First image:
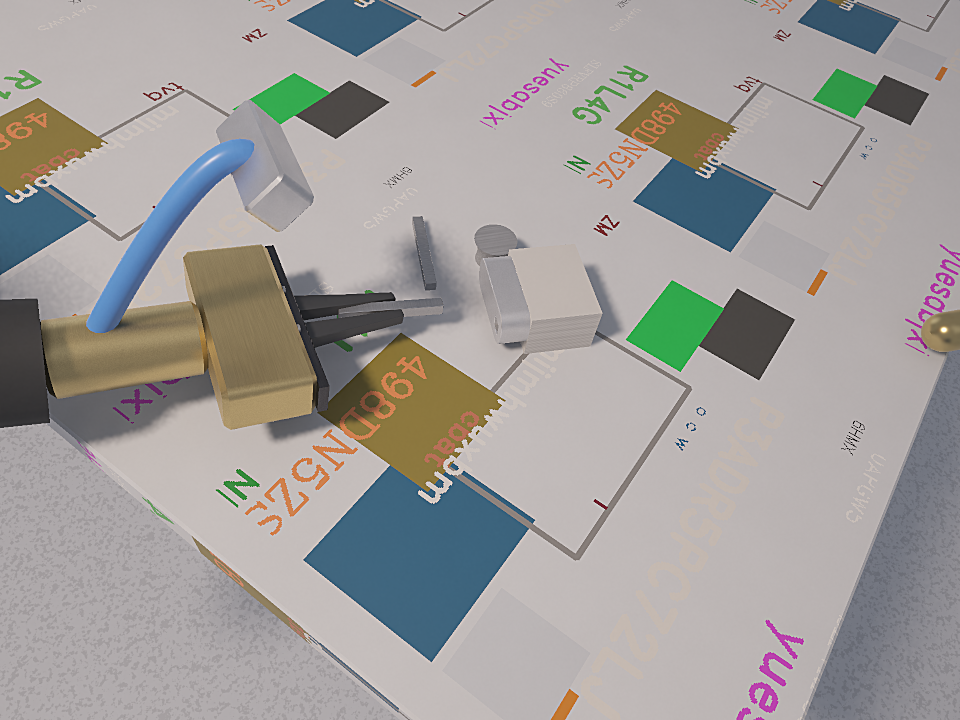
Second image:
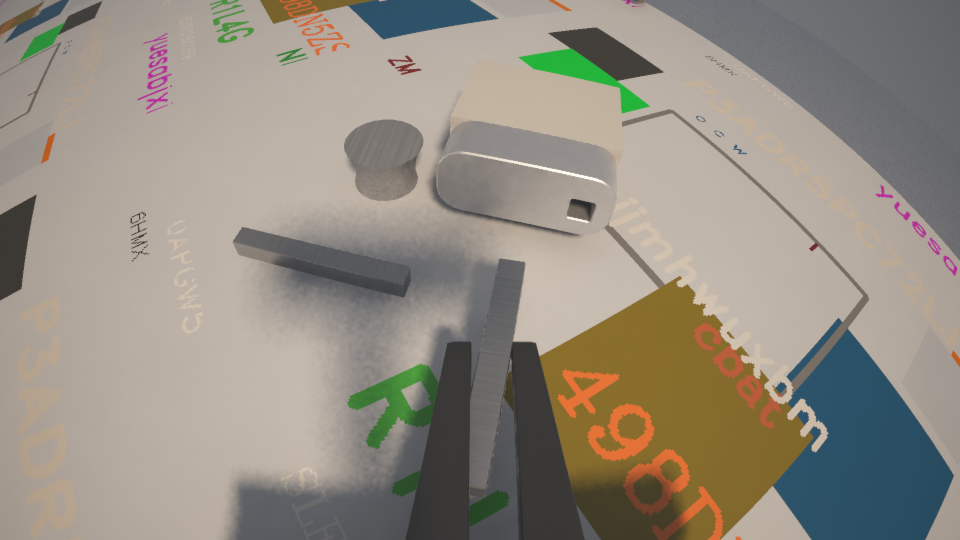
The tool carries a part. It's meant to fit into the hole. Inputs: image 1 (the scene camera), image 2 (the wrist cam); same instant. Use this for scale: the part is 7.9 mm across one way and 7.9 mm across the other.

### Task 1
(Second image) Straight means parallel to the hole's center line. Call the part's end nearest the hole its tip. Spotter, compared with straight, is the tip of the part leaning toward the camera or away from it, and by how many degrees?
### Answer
Away from the camera, 3°
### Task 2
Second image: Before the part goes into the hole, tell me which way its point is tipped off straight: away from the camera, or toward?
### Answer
Away
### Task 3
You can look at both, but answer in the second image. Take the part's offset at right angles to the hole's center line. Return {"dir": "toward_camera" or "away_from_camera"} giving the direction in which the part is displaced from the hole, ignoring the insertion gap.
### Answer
{"dir": "toward_camera"}
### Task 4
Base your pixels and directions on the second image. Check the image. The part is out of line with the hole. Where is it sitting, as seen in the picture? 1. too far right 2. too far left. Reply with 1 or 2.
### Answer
2
